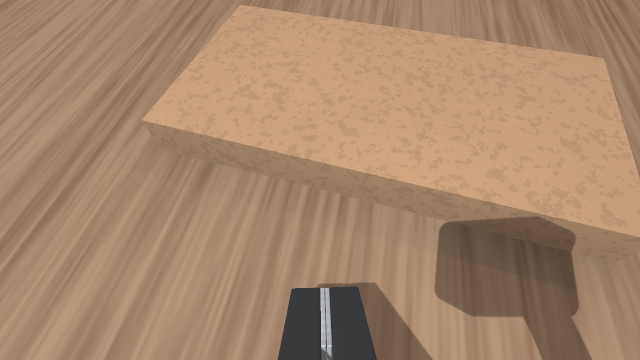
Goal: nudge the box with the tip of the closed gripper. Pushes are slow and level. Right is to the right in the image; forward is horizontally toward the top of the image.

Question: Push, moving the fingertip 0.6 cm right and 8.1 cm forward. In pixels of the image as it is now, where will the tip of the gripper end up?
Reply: (335, 127)

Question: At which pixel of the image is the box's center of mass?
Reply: (383, 103)

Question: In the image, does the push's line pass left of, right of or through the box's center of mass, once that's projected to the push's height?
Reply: Left of it

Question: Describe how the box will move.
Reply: It slides, and turns clockwise by about 10° (seen from above).
